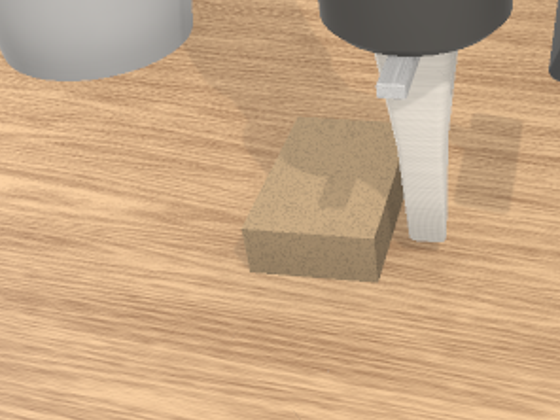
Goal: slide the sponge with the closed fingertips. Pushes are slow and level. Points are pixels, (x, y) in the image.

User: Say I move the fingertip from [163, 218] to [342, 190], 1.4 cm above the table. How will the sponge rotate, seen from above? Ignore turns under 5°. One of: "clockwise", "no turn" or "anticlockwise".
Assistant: no turn
